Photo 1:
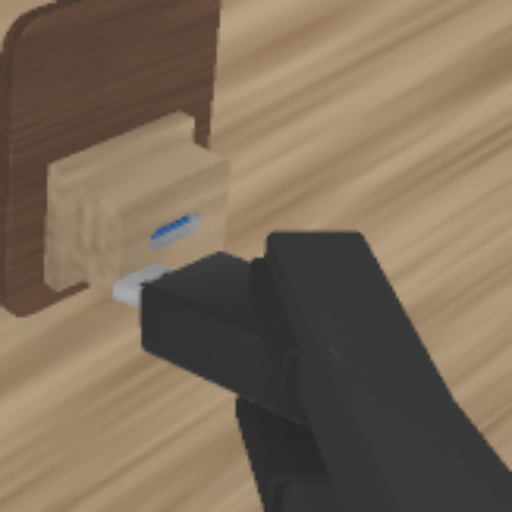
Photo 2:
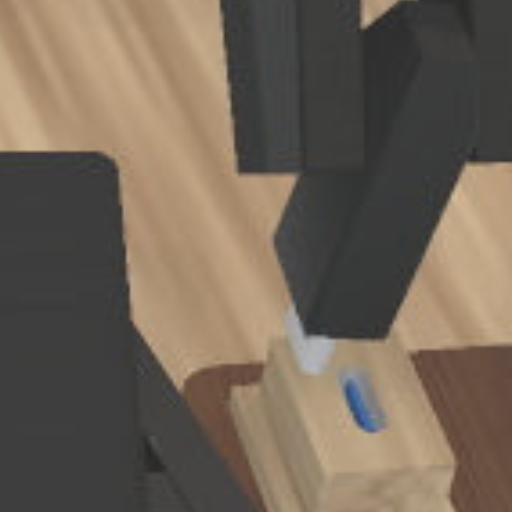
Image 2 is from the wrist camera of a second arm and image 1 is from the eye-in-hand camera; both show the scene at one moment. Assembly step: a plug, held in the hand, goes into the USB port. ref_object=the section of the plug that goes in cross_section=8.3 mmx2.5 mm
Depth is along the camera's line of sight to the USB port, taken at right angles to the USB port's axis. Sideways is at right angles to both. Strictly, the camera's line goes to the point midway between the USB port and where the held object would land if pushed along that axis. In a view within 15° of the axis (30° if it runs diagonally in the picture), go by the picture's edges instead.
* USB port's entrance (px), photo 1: [175, 231]
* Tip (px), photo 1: [136, 280]
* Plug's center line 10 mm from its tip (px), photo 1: [200, 307]
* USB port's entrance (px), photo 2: [361, 399]
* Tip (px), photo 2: [303, 346]
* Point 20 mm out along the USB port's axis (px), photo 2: [403, 232]
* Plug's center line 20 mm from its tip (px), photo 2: [373, 181]
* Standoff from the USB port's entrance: 0.1 cm
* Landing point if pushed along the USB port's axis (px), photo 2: [302, 351]
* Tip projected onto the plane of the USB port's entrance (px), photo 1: [132, 278]

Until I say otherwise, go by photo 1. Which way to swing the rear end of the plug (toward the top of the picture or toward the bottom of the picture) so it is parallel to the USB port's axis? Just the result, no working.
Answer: Down

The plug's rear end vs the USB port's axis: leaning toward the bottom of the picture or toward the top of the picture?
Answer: Up

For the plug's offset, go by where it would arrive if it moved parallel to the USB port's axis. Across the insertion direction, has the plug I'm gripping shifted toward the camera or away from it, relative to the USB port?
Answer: It has shifted toward the camera.

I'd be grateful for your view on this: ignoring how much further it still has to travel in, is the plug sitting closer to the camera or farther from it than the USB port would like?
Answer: closer

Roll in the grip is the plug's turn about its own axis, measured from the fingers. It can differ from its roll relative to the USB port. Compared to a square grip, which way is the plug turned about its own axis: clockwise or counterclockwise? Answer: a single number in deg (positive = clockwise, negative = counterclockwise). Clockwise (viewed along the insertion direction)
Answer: 2

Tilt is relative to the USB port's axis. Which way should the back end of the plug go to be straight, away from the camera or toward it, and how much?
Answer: Away from the camera, 5 degrees.

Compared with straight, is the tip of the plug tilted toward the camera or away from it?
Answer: The tip is tilted 5° away from the camera.

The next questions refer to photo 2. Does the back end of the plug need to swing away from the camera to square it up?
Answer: No
